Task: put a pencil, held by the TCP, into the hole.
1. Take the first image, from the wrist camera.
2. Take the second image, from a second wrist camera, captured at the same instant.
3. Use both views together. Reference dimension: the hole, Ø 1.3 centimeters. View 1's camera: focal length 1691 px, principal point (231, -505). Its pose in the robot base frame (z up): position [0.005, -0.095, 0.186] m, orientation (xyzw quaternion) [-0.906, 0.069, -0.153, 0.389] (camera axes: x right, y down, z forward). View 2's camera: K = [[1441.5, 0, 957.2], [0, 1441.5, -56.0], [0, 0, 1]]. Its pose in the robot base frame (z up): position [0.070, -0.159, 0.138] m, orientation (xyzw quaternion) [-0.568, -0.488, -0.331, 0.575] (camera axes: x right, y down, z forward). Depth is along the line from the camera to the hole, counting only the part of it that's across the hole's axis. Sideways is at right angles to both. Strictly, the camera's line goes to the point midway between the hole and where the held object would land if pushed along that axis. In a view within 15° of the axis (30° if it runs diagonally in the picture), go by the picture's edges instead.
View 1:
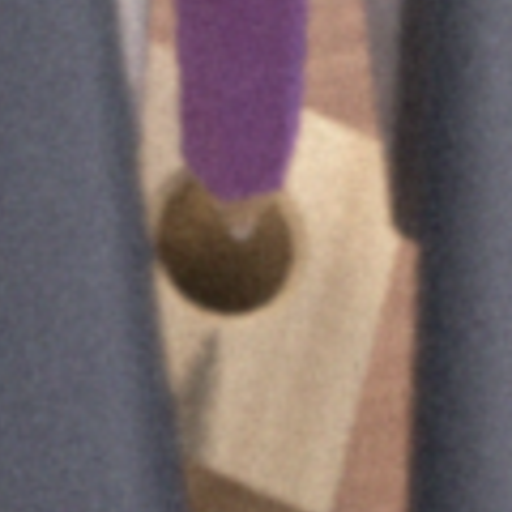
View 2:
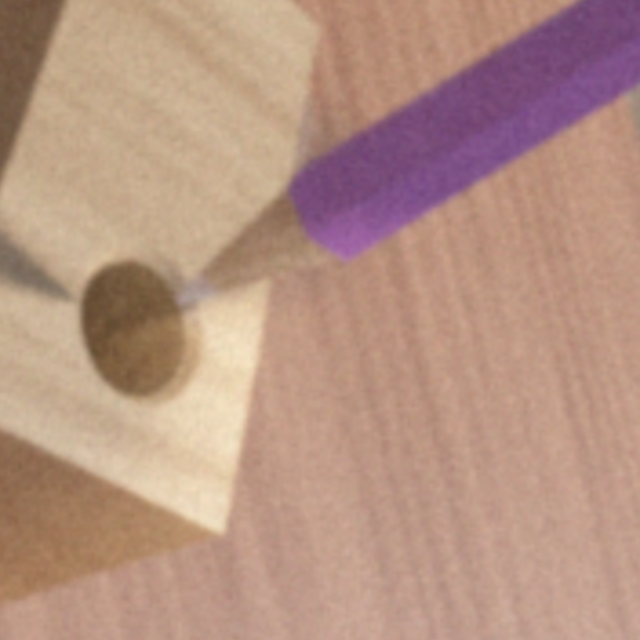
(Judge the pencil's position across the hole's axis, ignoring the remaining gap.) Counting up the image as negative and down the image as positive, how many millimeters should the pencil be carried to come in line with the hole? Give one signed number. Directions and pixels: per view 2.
+1 mm

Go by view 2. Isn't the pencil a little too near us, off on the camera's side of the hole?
Yes

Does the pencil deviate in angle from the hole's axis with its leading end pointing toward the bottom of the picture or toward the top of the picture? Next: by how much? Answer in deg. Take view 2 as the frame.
down, 11.9 degrees

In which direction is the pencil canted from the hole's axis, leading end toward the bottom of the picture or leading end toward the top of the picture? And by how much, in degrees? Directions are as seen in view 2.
down, 11.9 degrees

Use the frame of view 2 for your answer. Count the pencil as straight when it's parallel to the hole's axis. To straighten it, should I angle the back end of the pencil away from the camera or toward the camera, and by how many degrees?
Toward the camera, 4.8 degrees

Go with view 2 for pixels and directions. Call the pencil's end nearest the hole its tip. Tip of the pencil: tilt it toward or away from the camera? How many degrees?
Away, 4.8°
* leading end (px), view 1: (239, 233)
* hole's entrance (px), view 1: (227, 237)
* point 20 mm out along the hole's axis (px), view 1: (281, 129)
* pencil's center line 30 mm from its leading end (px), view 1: (241, 50)
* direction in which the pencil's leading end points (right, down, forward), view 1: [0.00, 0.74, 0.67]
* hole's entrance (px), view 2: (144, 323)
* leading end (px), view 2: (180, 300)
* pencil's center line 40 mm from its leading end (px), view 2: (556, 73)
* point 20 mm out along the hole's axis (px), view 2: (335, 257)
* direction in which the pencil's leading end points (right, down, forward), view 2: [-0.86, 0.51, 0.02]
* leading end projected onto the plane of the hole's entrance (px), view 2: (127, 318)
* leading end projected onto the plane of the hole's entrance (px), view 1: (225, 260)

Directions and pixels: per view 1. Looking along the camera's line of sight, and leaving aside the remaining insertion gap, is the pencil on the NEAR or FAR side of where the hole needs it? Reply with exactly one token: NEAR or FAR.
NEAR

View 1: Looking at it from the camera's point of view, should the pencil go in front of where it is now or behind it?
behind
